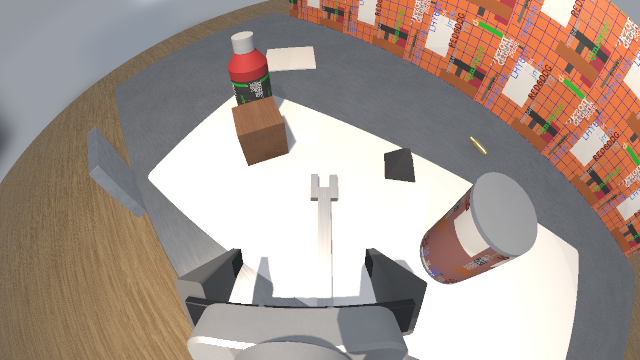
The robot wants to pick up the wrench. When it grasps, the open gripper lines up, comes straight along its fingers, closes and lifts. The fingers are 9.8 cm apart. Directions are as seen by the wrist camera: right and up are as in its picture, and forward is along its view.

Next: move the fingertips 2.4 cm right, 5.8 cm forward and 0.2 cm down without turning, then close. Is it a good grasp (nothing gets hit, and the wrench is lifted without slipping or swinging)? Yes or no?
Yes

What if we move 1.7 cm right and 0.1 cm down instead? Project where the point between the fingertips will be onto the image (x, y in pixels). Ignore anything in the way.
[325, 259]

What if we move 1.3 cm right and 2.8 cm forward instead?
[319, 247]

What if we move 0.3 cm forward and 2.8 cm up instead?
[302, 222]

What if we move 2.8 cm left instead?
[268, 256]

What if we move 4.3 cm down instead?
[304, 305]

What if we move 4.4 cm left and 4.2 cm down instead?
[252, 300]

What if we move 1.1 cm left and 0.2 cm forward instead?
[289, 256]
